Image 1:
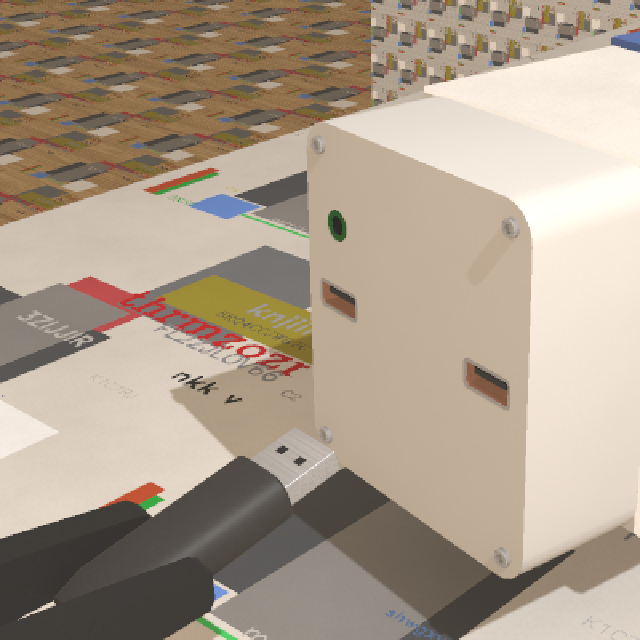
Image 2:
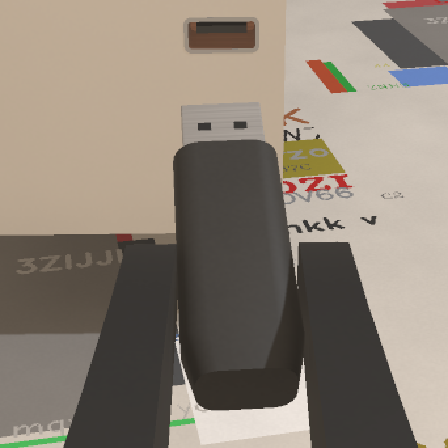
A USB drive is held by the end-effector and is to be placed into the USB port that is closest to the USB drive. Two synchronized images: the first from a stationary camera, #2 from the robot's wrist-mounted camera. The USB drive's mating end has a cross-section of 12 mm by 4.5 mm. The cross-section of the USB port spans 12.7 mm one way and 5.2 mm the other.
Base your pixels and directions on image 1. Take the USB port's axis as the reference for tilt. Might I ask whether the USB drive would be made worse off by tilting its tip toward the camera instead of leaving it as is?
Yes
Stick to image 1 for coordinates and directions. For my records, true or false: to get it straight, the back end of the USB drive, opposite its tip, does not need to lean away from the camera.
True
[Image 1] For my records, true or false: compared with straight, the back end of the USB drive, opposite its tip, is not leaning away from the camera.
False
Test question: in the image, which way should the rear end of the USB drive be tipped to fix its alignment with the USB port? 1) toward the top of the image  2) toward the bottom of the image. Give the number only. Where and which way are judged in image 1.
1
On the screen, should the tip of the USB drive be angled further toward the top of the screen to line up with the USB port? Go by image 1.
No
